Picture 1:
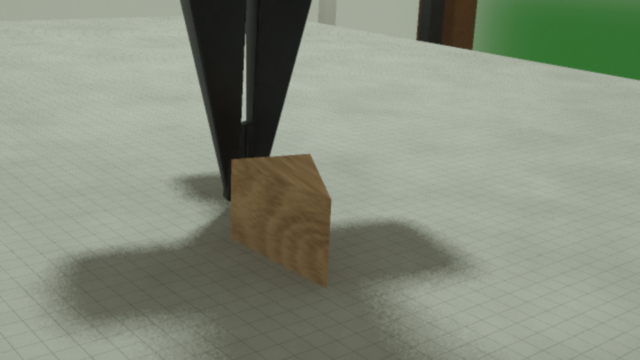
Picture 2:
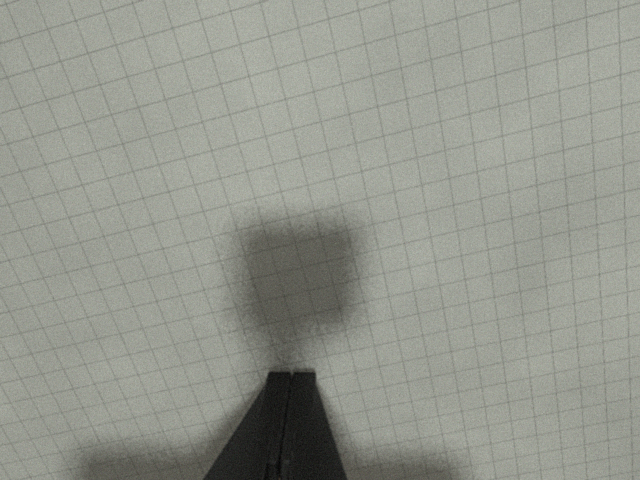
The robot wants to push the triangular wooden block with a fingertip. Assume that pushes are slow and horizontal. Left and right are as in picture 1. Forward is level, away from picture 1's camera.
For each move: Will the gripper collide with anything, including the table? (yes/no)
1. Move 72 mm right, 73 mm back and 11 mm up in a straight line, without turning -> yes
